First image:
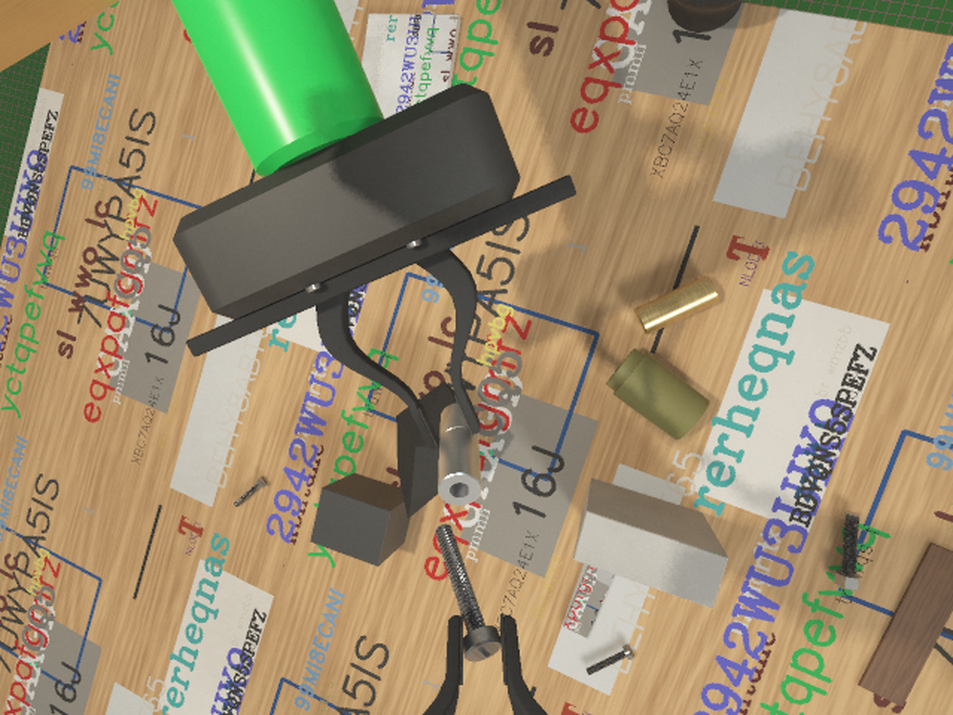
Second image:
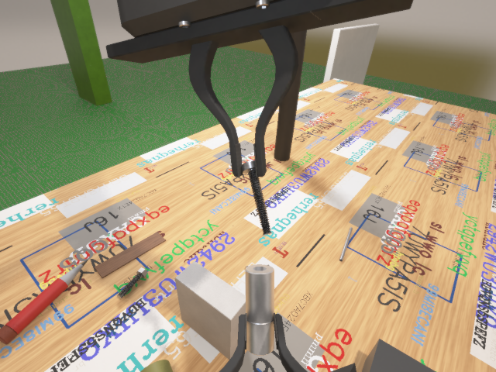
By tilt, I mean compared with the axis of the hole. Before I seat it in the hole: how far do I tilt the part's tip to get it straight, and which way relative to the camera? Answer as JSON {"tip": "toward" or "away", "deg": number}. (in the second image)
{"tip": "away", "deg": 13}
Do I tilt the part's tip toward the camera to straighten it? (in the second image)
No.
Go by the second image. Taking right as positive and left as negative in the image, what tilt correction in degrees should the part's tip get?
-13°
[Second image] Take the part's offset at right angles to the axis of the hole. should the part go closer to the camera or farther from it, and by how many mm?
farther from the camera, 4 mm
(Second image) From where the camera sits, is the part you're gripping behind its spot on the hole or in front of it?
In front
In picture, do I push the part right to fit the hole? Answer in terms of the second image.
No
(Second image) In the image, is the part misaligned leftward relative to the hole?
No
